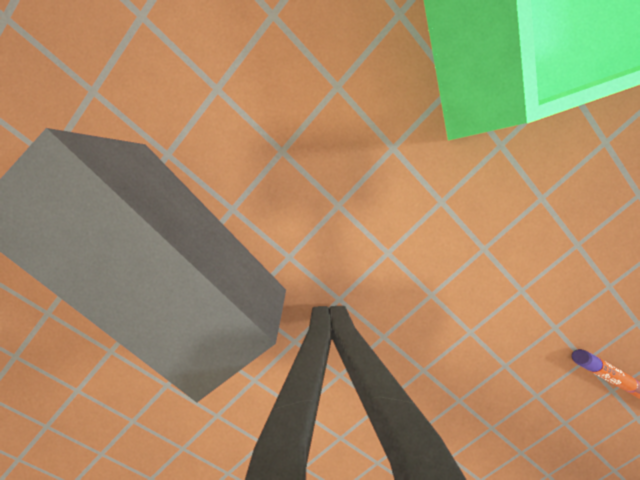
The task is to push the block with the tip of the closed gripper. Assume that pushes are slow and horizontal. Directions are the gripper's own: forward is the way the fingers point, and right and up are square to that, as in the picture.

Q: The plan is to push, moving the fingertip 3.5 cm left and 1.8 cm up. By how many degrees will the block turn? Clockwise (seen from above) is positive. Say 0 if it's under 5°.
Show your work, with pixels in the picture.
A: The push goes from (329, 313) to (267, 286).
In the picture, it goes mostly left.
The center of mass is at (169, 265). Projected to the push's height, it's at (188, 252).
The push's line passes through the center of mass.
Pushing left, through the center of mass, slides it with almost no turn.
Answer: 0

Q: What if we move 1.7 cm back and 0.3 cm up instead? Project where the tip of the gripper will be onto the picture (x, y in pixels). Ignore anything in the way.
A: (331, 326)

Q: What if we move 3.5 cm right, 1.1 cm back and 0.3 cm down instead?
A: (394, 326)
